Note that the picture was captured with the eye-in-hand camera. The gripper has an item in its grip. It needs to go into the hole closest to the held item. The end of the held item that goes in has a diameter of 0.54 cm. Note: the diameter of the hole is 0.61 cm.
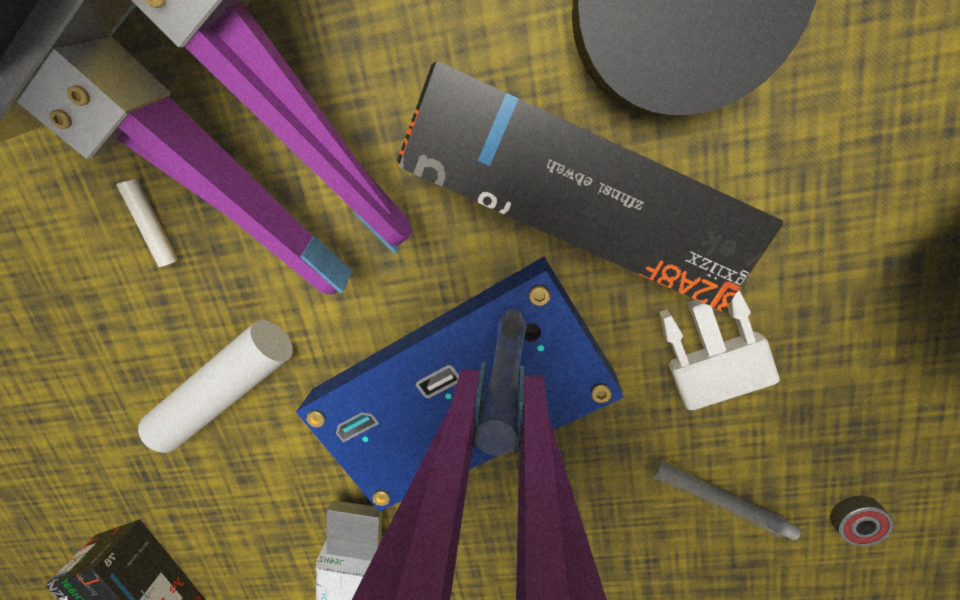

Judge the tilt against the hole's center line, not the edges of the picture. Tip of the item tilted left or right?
Right
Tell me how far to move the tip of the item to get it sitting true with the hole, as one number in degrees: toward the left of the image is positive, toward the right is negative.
2°
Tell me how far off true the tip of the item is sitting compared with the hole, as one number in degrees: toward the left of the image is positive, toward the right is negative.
-2°
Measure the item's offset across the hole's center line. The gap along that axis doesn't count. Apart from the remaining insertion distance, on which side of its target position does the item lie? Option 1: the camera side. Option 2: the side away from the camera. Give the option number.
1
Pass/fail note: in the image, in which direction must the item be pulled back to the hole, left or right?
Right
